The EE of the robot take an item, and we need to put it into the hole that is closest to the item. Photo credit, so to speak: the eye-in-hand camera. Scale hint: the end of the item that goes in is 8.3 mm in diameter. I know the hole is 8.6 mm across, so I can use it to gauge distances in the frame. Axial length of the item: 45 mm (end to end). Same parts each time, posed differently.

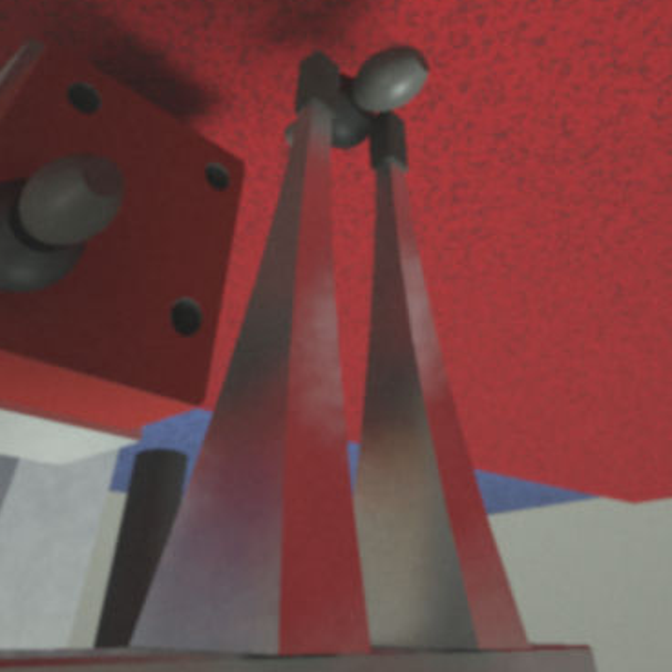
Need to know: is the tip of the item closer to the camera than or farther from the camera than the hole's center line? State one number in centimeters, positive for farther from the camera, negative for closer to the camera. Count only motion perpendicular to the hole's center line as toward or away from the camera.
0.6
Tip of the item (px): [293, 138]
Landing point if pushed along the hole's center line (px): [233, 175]
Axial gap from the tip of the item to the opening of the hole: 2.7 cm

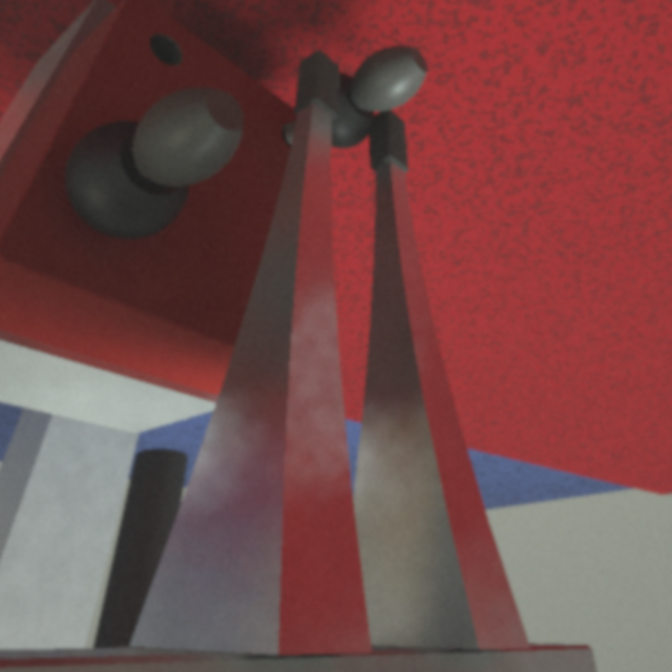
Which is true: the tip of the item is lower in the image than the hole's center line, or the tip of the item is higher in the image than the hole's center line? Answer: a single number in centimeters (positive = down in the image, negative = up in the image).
0.0
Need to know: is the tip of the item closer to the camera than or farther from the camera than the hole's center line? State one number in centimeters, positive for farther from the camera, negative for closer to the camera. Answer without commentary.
0.0
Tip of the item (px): [294, 136]
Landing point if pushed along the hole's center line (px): [293, 137]
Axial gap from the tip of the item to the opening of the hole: 0.1 cm

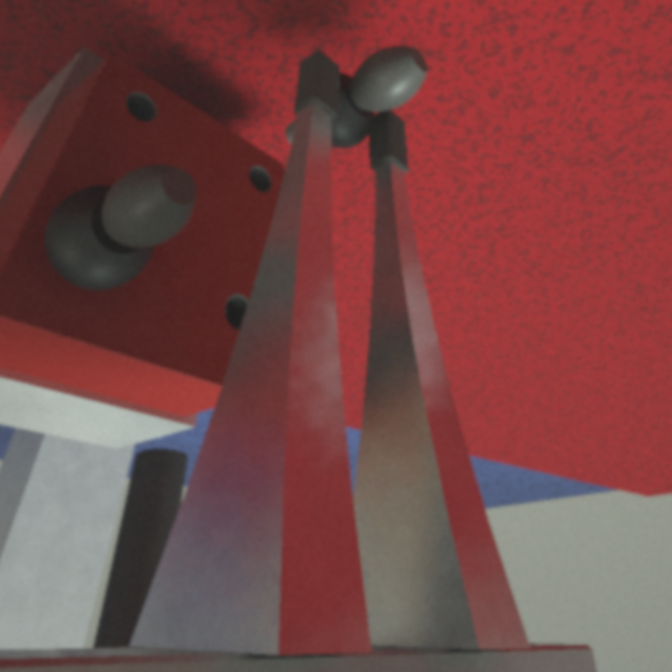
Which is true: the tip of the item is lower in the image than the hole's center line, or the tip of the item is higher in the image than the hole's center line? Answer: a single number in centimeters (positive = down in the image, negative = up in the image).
-0.6
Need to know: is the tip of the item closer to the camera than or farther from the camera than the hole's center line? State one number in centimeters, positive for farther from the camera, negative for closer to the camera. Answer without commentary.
-0.5
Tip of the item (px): [294, 136]
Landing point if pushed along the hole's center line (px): [243, 168]
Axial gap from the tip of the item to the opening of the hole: 2.4 cm

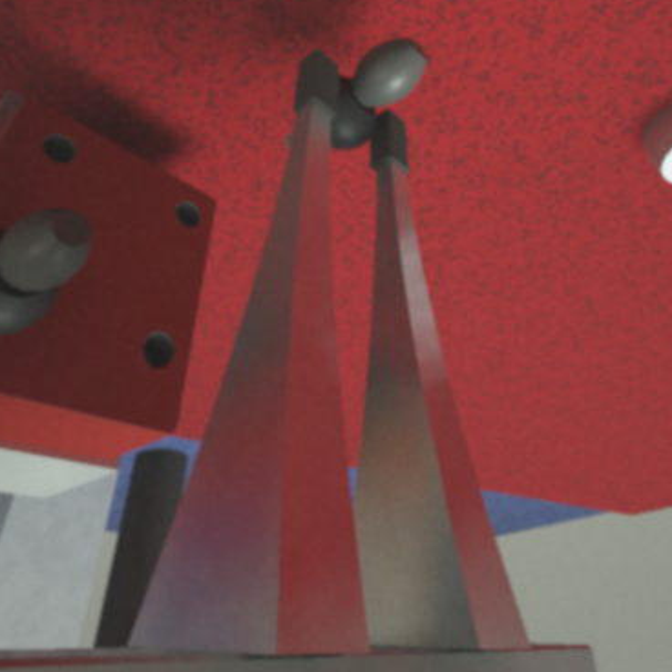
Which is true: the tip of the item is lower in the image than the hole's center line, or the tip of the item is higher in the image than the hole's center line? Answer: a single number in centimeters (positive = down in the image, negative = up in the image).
0.2
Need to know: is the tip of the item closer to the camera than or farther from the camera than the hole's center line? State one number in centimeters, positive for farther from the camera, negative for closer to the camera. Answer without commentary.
0.0
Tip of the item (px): [295, 147]
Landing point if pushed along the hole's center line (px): [191, 218]
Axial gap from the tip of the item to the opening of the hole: 4.9 cm

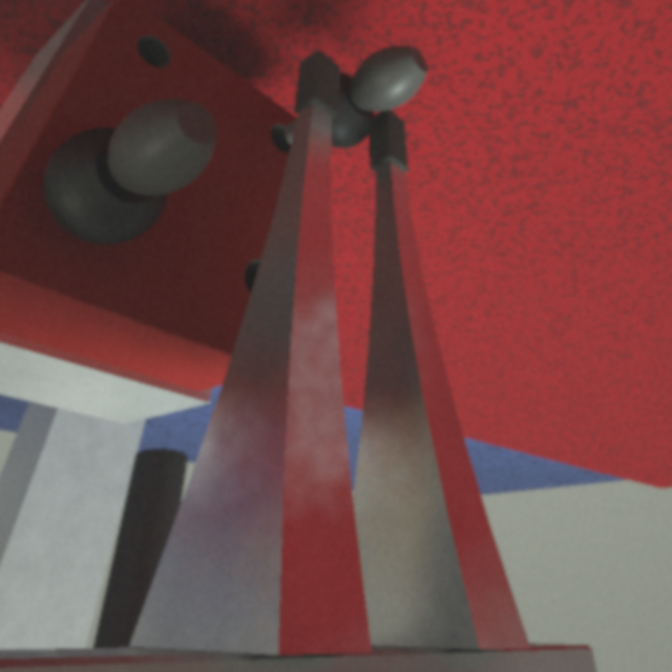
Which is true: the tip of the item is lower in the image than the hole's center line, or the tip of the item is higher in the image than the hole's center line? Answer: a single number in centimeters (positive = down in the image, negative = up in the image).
0.1
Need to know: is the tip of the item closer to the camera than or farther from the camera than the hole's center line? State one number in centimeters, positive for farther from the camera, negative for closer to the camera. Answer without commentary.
0.1
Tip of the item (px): [294, 136]
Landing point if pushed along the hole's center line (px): [286, 141]
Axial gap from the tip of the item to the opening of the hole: 0.4 cm

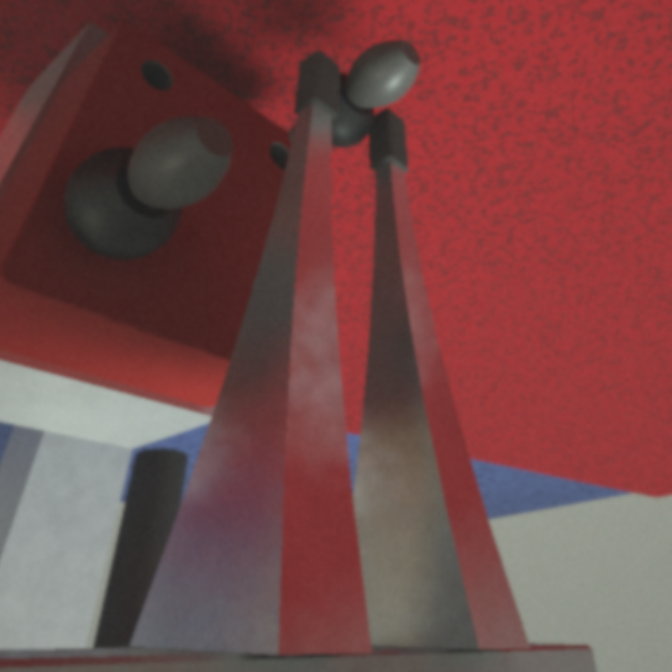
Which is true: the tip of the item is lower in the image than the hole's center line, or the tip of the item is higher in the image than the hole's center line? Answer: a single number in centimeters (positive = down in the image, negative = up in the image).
-0.1
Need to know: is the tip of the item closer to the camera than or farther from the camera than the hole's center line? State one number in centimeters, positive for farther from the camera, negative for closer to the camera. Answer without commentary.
-0.1
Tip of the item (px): [299, 138]
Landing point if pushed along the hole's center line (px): [277, 153]
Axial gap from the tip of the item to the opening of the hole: 0.9 cm

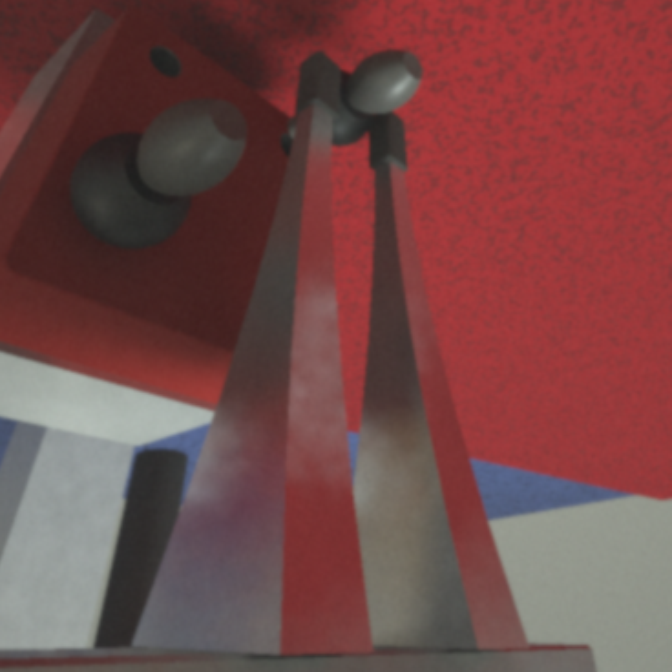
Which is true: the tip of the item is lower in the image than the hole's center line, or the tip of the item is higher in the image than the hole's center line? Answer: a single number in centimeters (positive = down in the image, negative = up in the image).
-0.4
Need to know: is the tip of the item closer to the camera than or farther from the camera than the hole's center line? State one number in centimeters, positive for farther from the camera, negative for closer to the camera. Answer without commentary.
0.3
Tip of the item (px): [298, 128]
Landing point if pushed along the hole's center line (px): [290, 133]
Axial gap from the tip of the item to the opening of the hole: 0.3 cm

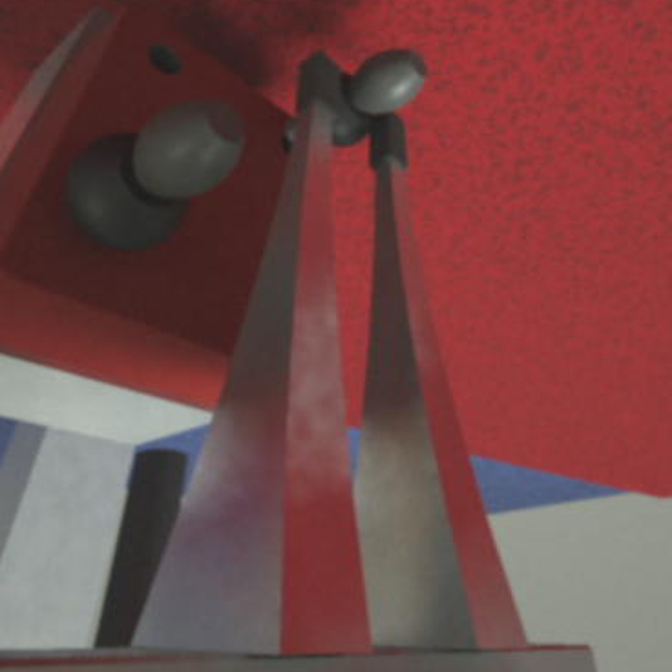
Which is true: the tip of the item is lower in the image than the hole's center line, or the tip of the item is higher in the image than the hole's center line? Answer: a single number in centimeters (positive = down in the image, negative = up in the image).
-0.3
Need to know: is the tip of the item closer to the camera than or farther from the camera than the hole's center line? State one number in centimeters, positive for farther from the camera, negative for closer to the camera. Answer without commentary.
0.3
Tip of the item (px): [295, 132]
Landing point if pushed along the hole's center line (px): [291, 135]
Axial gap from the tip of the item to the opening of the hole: 0.2 cm
